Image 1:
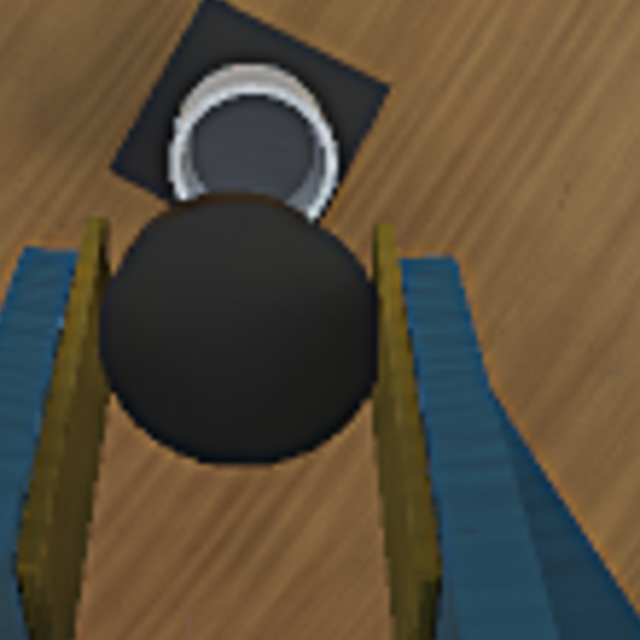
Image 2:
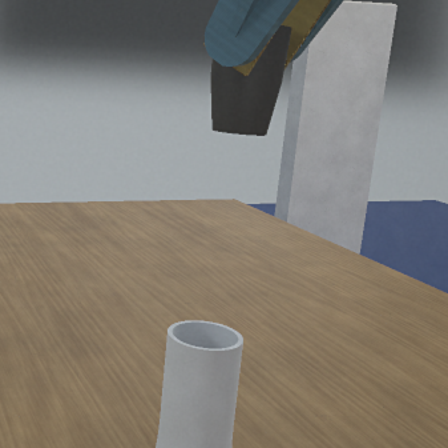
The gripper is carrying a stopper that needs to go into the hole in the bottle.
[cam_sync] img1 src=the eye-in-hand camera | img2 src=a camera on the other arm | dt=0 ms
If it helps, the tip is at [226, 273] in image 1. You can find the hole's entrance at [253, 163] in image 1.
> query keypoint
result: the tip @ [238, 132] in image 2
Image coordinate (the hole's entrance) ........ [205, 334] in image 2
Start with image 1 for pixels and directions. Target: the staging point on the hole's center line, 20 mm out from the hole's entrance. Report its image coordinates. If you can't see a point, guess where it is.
[254, 175]

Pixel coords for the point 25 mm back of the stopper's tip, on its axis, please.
[239, 326]

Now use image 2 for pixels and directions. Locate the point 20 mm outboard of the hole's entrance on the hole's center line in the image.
[211, 274]

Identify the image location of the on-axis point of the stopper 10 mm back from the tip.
[243, 96]

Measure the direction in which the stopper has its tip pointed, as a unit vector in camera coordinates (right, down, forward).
[-0.08, 0.98, 0.20]

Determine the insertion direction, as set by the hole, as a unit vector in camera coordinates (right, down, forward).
[-0.04, 0.97, 0.23]

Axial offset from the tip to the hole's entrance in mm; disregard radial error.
65 mm

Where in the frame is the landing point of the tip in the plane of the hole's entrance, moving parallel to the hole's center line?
[216, 343]

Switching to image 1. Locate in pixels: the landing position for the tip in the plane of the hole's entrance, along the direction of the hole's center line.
[232, 202]

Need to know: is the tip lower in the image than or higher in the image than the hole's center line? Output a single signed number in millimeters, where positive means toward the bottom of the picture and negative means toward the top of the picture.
6

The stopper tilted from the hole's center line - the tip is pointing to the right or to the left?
Left

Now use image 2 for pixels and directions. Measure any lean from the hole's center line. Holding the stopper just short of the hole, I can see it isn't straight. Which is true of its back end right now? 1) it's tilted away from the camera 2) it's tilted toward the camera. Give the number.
1

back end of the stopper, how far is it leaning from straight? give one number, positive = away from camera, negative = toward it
+2°

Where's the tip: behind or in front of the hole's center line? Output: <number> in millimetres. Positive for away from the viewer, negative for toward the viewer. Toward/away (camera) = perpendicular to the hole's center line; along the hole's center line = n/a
-5

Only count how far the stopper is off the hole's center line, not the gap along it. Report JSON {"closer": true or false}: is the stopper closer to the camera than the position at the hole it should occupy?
{"closer": true}
